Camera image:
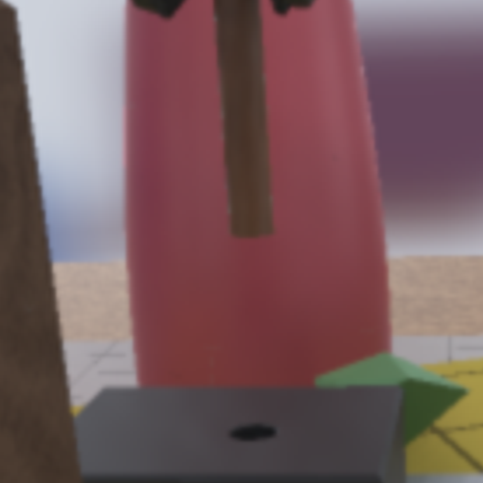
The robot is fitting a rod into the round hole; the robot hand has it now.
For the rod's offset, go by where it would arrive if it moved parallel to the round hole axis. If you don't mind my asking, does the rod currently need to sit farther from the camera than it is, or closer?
closer
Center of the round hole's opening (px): (253, 431)
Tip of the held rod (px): (252, 233)
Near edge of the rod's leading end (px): (252, 237)
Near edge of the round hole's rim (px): (253, 439)
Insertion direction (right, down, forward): [0.02, 0.93, 0.37]
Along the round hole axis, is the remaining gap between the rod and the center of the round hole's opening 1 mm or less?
No
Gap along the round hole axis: 27.2 mm
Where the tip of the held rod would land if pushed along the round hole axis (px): (265, 423)
